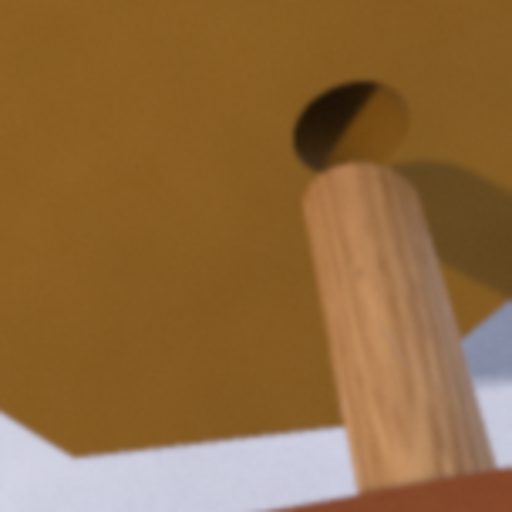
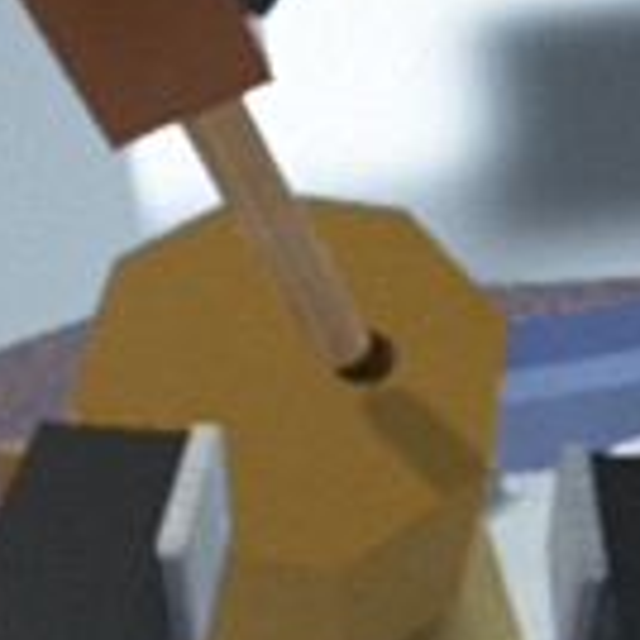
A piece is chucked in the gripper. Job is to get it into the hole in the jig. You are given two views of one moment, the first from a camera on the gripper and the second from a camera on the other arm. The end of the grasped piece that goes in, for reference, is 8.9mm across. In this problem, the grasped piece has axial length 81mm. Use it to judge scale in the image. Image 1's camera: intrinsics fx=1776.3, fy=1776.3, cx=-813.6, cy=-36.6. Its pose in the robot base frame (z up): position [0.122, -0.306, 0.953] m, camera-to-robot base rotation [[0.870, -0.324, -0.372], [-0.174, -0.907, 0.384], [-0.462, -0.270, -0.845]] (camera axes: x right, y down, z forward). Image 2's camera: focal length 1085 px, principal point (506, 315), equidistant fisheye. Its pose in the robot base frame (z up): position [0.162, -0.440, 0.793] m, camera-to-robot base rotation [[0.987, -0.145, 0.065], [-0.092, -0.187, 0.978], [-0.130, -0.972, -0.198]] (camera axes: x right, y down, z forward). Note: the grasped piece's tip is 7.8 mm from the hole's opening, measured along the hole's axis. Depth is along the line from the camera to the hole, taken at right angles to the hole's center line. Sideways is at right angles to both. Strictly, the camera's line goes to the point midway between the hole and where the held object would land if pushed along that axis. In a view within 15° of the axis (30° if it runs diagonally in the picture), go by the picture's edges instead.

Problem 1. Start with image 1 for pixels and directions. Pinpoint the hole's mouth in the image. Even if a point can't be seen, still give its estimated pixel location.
(350, 129)
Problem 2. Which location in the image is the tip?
(360, 206)
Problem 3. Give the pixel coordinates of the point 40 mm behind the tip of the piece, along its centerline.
(427, 482)
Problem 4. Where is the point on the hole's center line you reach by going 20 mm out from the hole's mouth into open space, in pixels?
(475, 247)
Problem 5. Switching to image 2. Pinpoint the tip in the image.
(341, 344)
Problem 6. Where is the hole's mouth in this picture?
(363, 357)
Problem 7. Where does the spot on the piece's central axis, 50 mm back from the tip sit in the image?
(200, 89)
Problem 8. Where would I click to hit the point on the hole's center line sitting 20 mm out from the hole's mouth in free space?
(364, 282)
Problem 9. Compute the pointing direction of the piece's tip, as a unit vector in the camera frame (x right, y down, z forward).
[0.23, 0.62, 0.75]
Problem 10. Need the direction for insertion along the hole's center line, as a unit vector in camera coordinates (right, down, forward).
[-0.12, 0.56, 0.82]
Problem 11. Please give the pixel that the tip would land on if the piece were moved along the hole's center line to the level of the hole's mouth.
(342, 371)
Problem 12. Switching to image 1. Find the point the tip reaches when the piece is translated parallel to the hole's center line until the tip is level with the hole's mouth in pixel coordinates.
(317, 162)
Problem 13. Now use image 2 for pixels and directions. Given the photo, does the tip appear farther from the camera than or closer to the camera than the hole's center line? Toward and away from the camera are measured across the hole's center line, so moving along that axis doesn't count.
closer
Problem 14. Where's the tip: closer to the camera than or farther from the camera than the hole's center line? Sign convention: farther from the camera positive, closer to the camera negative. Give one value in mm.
-2.6
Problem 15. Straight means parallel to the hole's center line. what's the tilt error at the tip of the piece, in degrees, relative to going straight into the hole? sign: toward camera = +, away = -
+7°
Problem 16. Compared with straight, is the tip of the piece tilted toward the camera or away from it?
The tip is tilted 7° toward the camera.
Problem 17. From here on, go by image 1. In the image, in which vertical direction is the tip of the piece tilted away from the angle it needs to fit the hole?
Up
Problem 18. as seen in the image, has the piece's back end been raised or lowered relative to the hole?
it's been lowered.
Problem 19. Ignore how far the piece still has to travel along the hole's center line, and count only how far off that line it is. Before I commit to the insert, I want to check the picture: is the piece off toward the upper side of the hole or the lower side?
It's off toward the lower side in the picture.
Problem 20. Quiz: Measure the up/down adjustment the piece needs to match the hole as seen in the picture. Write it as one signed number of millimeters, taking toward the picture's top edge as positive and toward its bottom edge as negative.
+4.2 mm
